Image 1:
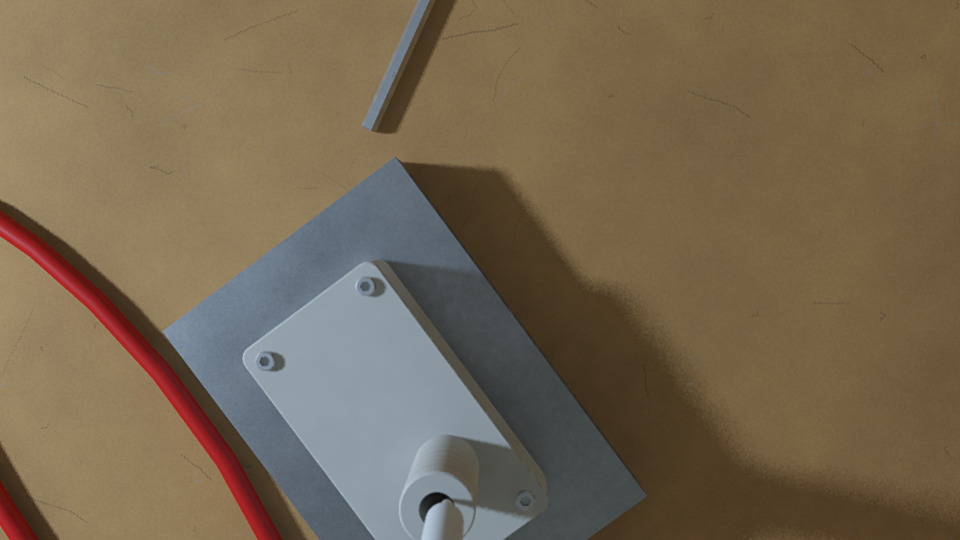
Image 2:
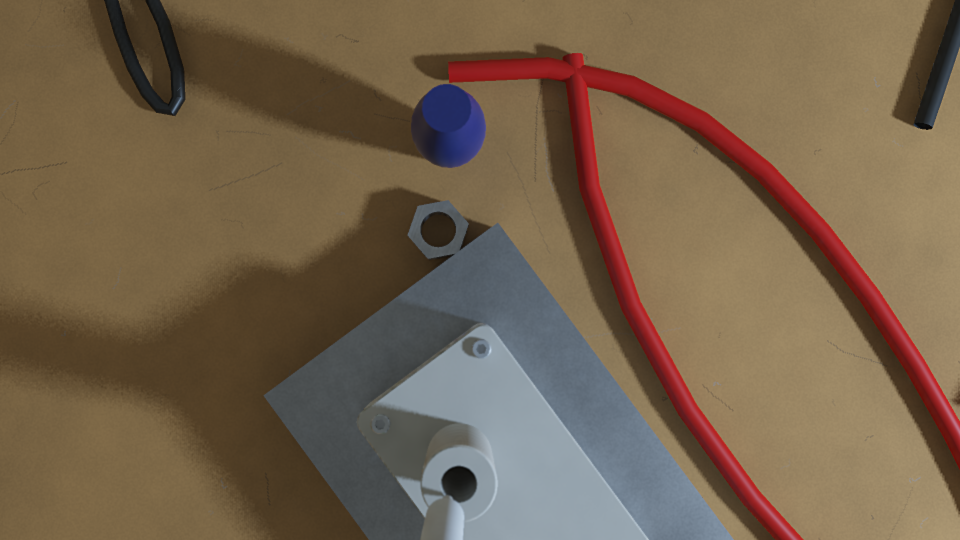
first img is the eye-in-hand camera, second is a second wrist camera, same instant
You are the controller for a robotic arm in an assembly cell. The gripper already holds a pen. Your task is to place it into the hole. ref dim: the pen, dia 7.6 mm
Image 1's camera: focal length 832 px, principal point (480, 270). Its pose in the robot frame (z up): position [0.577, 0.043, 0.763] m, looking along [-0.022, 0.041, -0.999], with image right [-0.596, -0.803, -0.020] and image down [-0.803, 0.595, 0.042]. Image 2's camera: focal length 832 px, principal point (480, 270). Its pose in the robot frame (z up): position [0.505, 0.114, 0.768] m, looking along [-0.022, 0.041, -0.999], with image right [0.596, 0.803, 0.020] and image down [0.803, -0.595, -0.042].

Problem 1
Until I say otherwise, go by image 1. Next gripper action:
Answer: Swing the pen's back end 3° to the far side, pivoting on its leading end. Shift the pen 1.9 mm left and 2.8 mm to the far side. Then slide it straight in.
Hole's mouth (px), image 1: (437, 510)
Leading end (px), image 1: (447, 499)
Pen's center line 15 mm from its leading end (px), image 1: (445, 520)
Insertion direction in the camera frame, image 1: [0.02, -0.04, 1.00]
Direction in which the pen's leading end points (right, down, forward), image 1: [0.00, 0.00, 1.00]
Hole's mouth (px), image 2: (458, 484)
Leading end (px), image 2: (447, 495)
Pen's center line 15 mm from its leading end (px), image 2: (445, 515)
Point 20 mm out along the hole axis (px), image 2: (458, 506)
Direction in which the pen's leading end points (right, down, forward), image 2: [0.00, 0.00, 1.00]
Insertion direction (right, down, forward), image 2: [-0.02, 0.04, 1.00]
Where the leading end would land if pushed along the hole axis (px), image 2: (447, 495)
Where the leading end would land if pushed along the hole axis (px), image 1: (447, 499)

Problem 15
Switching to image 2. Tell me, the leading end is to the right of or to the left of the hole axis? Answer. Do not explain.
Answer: Left
